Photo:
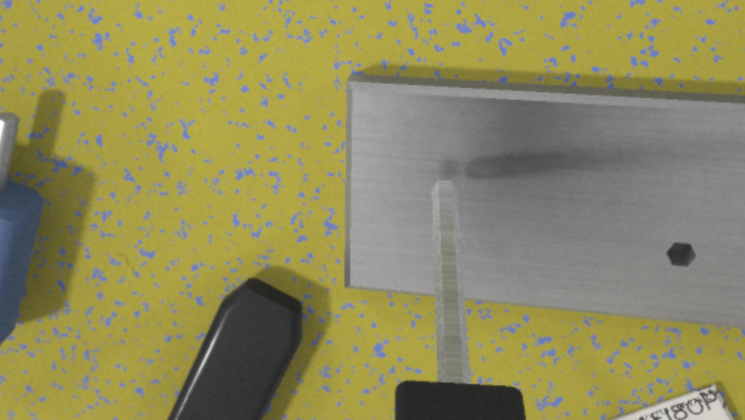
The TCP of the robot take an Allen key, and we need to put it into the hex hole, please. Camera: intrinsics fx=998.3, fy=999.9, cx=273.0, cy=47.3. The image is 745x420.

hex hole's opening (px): [681, 254]
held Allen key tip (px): [444, 188]
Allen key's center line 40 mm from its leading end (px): [452, 359]
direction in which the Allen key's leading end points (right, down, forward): [0.12, -0.45, 0.88]
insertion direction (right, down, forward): [0.23, -0.24, 0.94]
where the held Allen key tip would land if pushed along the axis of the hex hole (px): [446, 177]
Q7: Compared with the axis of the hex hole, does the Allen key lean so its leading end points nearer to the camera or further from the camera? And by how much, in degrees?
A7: nearer, 14°
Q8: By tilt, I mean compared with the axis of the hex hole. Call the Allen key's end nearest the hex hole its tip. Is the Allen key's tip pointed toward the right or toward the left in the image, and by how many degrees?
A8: Toward the left, 4°
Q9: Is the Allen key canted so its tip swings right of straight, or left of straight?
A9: Left
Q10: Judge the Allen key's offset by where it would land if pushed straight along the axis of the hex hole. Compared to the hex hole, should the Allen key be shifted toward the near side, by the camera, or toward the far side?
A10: Toward the far side, 17 mm.
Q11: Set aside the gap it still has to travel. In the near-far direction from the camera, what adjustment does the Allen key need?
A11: Move it farther from the camera.
